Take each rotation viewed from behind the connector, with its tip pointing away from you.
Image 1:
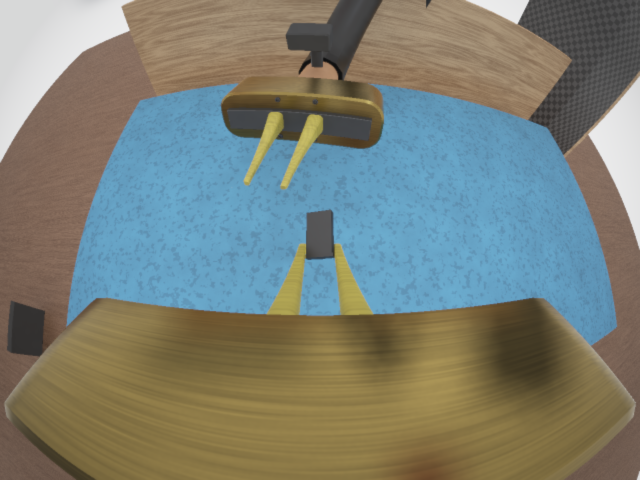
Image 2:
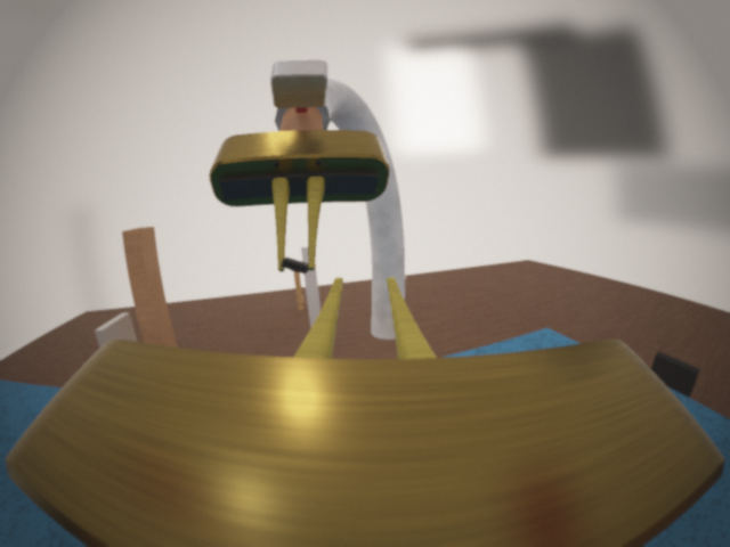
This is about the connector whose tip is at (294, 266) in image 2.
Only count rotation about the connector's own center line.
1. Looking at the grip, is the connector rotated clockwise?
no

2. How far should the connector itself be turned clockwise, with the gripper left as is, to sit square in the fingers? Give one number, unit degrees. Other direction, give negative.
20
